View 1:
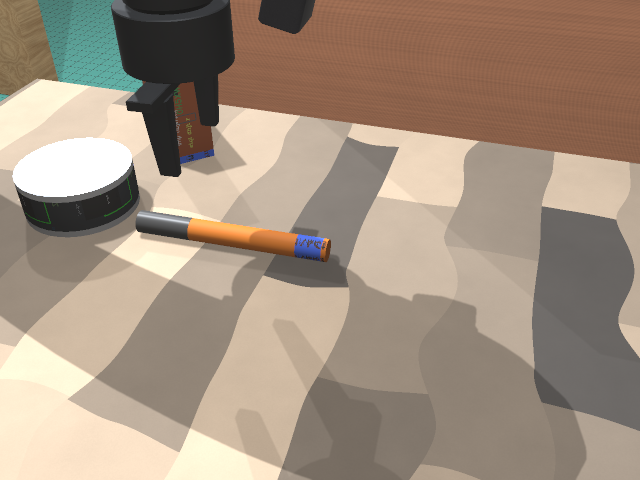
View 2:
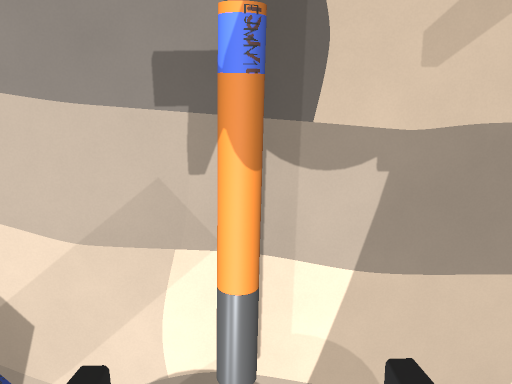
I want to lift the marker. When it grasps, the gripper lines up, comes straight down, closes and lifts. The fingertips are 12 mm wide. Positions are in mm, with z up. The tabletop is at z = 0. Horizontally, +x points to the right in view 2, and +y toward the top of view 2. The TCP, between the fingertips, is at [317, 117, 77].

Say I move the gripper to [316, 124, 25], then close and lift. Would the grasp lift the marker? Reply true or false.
false

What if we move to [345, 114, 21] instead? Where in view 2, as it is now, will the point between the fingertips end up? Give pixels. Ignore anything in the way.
[329, 282]

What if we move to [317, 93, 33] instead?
[248, 357]
